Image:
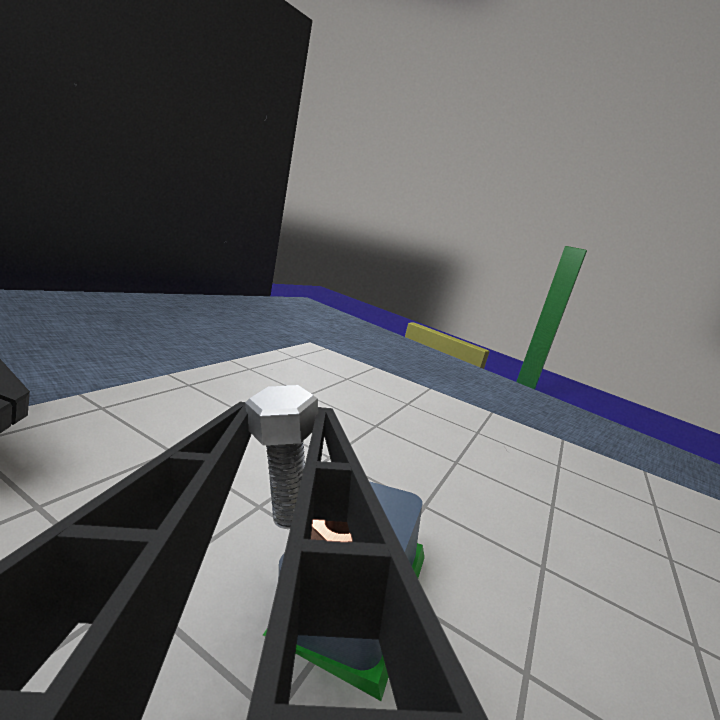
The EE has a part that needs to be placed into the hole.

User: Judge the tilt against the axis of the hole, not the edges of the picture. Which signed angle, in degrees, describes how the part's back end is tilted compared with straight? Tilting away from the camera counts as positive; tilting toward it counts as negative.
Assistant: -5°

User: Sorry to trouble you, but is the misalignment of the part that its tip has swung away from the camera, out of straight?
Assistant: Yes

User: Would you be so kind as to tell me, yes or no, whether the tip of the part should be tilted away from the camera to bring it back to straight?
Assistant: No

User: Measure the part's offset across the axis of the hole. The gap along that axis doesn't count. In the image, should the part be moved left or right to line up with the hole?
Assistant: Right

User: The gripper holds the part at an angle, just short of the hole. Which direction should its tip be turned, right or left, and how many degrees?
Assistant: Left, 5 degrees

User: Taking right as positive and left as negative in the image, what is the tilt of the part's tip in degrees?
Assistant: 5°

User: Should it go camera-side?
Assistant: No.

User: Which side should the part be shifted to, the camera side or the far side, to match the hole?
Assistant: The far side, 5.0 mm.

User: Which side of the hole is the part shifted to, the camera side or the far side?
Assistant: The camera side, 5.0 mm.
